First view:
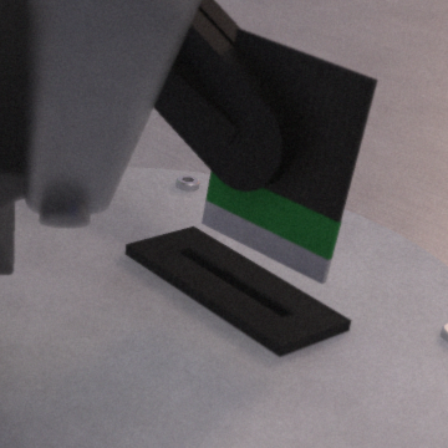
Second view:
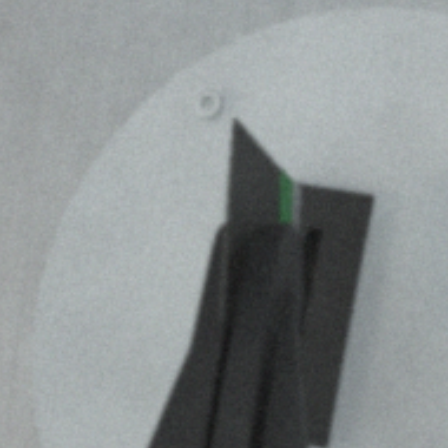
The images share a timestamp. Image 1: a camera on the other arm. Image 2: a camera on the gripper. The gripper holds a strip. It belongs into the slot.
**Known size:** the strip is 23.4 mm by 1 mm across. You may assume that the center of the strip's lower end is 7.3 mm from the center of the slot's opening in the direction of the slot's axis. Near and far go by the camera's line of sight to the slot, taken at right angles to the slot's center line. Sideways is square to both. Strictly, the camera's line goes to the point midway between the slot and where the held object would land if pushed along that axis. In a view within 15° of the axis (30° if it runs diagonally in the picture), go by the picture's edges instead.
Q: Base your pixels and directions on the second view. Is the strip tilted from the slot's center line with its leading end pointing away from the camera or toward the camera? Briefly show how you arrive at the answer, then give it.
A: If it were straight, the strip would be seen about 16° from end-on
It's seen about 19° from end-on
Its rear end leans 19 - 16 = 3° away from the camera, so its leading end points toward the camera
Answer: Toward
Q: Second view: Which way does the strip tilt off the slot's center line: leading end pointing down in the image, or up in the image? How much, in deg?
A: Down, 2°
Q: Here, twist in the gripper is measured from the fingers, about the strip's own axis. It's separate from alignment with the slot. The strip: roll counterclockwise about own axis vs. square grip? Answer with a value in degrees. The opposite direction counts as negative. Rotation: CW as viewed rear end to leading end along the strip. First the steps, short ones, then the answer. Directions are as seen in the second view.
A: Across its leading end, its midline runs from (290, 354) to (297, 188)
Square in the fingers, that would run from (290, 354) to (297, 188)
So it's rolled about 0°
Answer: 0
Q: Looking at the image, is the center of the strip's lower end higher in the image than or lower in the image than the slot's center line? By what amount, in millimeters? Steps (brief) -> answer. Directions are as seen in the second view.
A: Leading end at (293, 270), slot at (298, 311)
Gap along the axis ≈ 7.3 mm
Pushed straight in, it lands at (304, 278)
Its miss has a component of 31.8 px up in the image
Scale that way ≈ 6.92 px/mm
Offset = 31.8 / 6.92 = 4.6 mm
Answer: Higher, 4.6 mm
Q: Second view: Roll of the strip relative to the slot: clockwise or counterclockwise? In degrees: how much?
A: Counterclockwise, 9°
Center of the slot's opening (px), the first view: (233, 280)
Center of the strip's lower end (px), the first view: (261, 251)
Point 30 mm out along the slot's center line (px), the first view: (261, 96)
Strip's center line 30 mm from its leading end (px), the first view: (303, 57)
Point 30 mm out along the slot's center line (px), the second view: (241, 280)
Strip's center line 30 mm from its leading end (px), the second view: (228, 217)
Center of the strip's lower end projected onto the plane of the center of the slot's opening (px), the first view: (254, 293)
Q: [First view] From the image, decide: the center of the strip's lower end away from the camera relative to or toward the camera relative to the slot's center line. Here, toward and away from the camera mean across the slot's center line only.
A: Toward
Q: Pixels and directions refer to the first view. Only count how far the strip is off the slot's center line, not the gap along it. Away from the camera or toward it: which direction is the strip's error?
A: Toward the camera.
